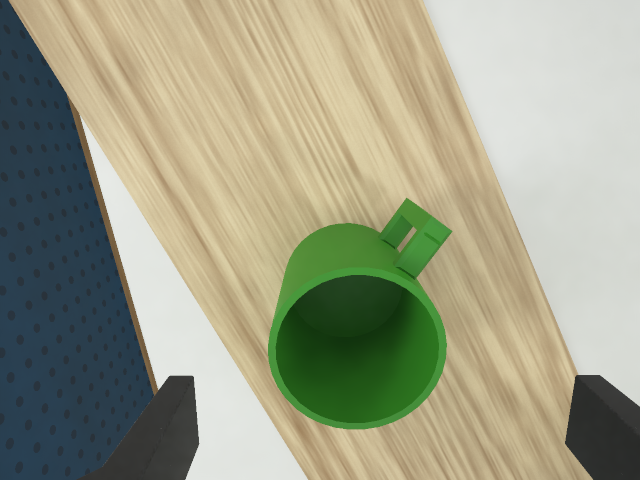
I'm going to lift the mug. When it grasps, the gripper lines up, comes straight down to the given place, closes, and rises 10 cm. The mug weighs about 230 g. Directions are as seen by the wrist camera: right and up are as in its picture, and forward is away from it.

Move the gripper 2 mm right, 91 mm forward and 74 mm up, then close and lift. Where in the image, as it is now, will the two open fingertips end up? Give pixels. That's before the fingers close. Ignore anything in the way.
[255, 175] and [461, 174]

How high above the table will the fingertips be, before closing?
64 mm

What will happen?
The fingers miss it, and close on air.

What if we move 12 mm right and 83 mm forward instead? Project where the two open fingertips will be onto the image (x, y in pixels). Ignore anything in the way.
[276, 338] and [490, 337]
